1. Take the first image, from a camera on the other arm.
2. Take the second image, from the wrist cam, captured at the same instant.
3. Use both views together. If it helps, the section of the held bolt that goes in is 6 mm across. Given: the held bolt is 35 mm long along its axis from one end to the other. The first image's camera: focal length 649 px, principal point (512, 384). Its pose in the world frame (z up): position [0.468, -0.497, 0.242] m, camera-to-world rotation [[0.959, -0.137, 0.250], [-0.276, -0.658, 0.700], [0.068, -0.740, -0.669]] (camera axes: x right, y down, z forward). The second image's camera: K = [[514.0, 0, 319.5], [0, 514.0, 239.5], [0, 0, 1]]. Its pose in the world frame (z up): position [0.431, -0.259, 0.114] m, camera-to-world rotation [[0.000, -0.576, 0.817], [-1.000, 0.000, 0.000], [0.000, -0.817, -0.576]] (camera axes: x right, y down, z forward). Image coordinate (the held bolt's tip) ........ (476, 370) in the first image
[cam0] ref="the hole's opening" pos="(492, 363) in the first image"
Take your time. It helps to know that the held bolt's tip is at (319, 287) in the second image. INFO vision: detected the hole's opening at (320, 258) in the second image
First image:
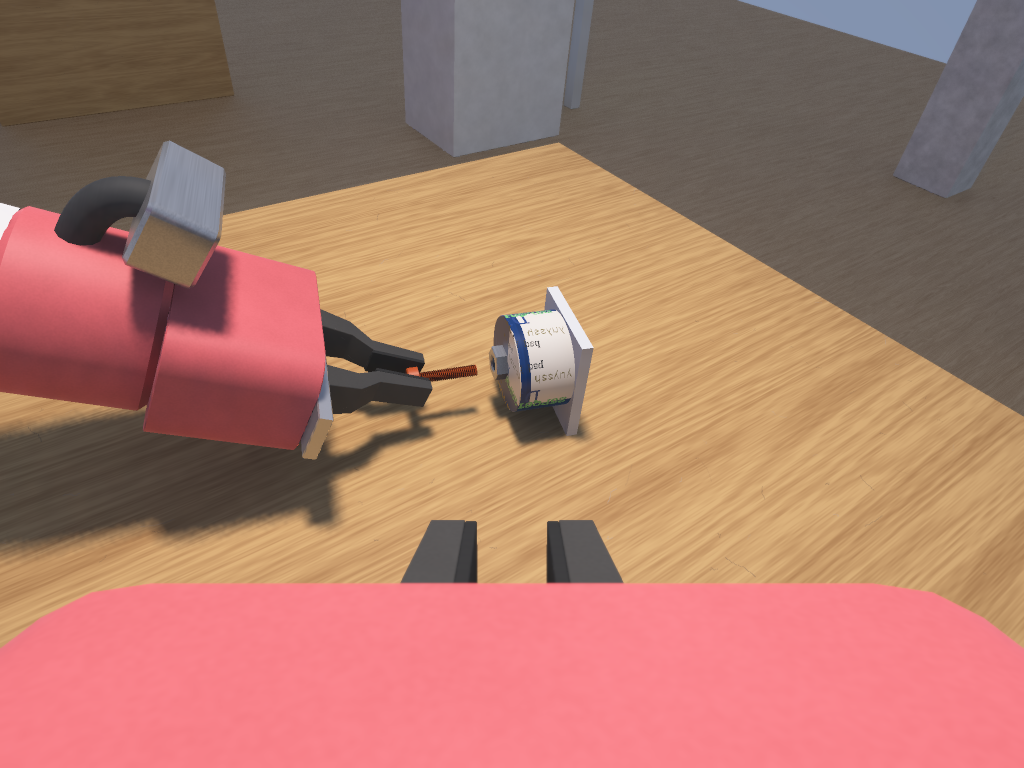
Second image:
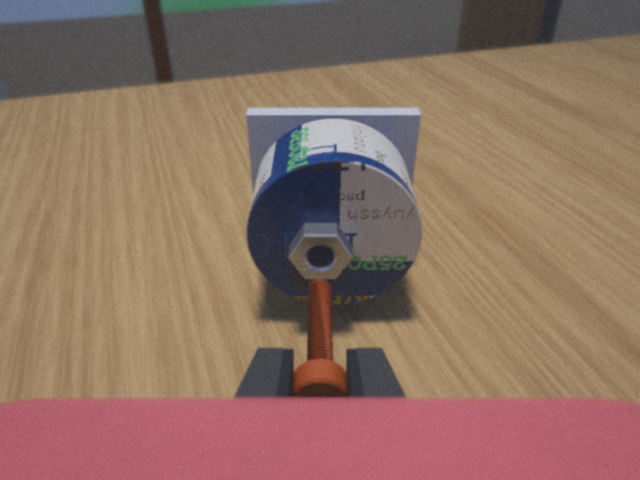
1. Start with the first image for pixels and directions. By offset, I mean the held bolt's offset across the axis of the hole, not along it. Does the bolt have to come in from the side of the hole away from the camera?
Yes
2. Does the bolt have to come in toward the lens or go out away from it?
in
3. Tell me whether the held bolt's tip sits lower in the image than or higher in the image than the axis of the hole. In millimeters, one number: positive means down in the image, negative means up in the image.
2.1
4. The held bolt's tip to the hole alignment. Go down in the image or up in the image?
up
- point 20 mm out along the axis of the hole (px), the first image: (453, 368)
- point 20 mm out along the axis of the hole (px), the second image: (320, 309)
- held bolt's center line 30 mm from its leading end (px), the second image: (319, 380)
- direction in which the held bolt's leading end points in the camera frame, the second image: [0.00, -0.58, 0.81]
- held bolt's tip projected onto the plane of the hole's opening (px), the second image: (319, 267)
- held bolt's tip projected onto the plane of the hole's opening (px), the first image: (492, 367)
